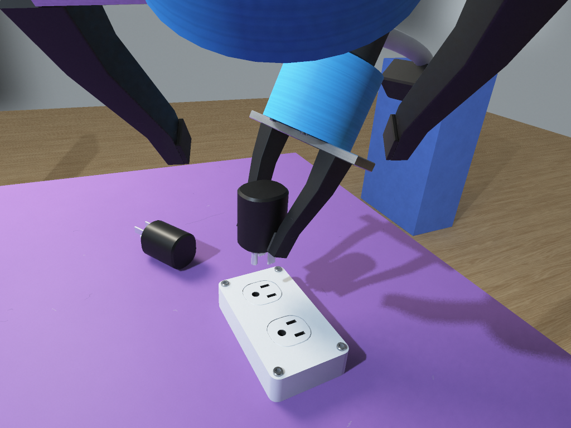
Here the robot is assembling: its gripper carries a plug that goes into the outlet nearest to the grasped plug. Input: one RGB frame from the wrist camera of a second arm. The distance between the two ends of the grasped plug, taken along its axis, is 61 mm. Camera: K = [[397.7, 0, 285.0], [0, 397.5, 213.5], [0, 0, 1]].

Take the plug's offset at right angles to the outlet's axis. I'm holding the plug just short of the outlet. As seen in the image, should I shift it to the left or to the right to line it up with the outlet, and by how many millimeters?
To the right, 2.0 mm

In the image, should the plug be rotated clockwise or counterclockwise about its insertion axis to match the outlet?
clockwise

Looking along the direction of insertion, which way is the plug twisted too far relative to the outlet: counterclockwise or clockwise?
counterclockwise
